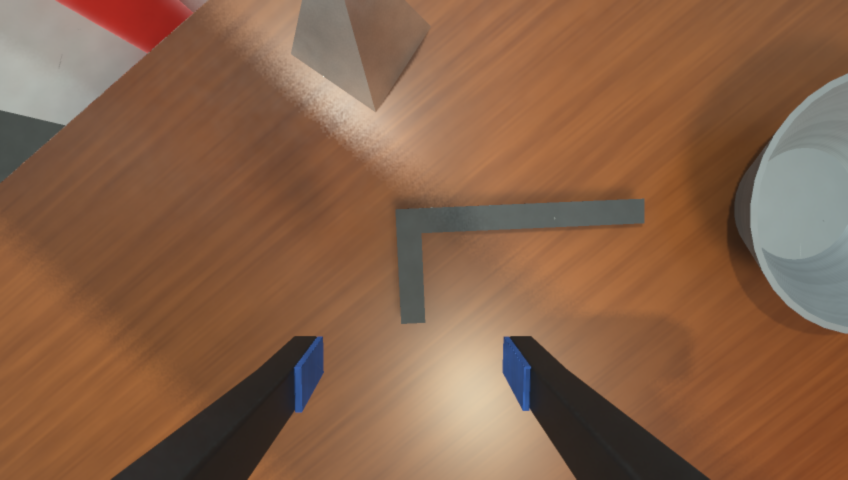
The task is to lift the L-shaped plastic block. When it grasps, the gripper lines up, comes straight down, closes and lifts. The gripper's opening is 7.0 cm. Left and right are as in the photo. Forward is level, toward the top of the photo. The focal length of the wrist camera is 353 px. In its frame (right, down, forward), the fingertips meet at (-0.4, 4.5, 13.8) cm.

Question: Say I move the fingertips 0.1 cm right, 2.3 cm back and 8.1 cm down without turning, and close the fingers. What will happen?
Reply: The fingers miss it, and close on air.

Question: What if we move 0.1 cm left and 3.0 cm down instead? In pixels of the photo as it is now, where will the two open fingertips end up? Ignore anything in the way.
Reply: (338, 328) and (485, 328)

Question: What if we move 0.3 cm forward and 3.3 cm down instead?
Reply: (341, 319) and (486, 319)
